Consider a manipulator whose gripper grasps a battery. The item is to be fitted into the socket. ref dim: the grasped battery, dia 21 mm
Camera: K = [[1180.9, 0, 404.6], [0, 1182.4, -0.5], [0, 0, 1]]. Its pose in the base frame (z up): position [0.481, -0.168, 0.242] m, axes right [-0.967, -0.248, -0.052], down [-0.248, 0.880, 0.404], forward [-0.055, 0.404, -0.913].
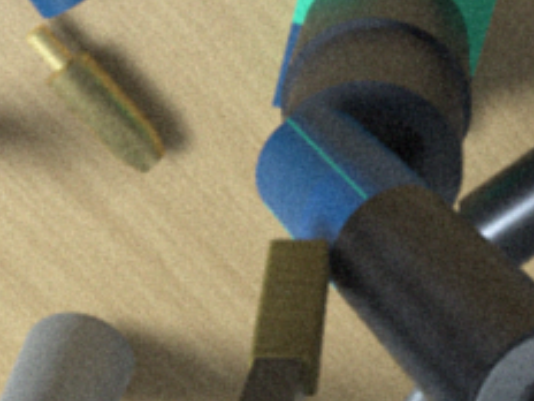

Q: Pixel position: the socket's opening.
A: (368, 168)

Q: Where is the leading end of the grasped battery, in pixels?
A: (311, 163)

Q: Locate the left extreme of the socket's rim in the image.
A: (304, 157)

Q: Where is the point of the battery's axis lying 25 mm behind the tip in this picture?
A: (376, 230)

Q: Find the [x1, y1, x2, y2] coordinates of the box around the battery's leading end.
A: [254, 106, 366, 218]

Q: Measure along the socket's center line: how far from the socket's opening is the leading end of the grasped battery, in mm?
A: 5.0 mm

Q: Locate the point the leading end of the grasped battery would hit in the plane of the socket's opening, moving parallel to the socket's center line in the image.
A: (314, 150)

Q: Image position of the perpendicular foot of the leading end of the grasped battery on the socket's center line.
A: (366, 182)

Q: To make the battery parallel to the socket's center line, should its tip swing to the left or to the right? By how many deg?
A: 29 degrees right

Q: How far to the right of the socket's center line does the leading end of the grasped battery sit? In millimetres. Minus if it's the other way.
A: -9.8

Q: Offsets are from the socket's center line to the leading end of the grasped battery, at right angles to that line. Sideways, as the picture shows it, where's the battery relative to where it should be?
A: Too far left

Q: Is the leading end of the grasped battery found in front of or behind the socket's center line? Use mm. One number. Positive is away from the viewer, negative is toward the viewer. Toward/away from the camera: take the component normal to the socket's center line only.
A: -1.7

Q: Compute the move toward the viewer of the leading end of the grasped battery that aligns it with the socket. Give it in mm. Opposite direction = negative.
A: -1.7

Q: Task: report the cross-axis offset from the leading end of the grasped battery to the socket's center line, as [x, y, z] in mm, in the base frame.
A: [-9.9, 0.9, 0.1]

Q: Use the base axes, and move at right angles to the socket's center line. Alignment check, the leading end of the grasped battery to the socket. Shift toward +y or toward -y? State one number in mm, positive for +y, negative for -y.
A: 0.9

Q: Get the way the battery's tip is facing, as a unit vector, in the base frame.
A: [0.48, 0.19, -0.86]

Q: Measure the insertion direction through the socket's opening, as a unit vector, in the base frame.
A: [0.00, 0.08, -1.00]

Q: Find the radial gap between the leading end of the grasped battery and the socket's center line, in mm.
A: 9.9
